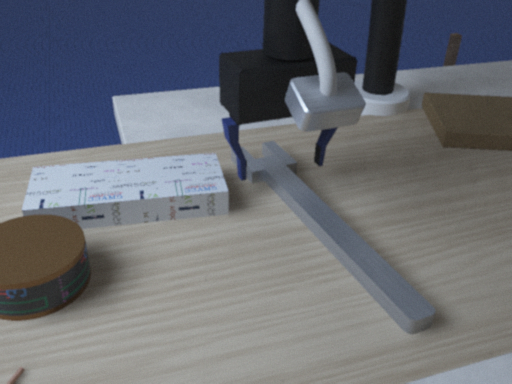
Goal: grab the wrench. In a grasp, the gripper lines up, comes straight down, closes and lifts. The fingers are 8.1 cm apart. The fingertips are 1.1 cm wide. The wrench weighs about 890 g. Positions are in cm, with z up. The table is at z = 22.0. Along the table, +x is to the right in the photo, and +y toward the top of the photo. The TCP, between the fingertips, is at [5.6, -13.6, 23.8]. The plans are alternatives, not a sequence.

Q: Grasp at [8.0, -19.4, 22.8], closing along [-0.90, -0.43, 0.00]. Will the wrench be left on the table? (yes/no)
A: no

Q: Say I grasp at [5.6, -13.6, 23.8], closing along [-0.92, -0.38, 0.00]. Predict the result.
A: The fingers miss it, and close on air.

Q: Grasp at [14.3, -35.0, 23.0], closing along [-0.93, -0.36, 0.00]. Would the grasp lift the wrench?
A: No.

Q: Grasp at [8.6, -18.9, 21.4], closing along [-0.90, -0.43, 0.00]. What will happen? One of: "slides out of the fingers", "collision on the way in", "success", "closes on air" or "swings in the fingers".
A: collision on the way in

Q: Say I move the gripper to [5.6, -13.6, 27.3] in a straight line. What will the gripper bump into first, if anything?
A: Nothing

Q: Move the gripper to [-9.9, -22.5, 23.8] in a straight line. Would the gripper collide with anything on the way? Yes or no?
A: Yes

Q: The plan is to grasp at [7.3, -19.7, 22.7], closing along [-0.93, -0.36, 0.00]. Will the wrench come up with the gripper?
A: Yes

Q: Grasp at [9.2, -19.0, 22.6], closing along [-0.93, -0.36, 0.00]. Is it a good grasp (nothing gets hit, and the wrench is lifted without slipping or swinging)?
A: Yes.

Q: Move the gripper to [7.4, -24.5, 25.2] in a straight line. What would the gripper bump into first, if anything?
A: Nothing
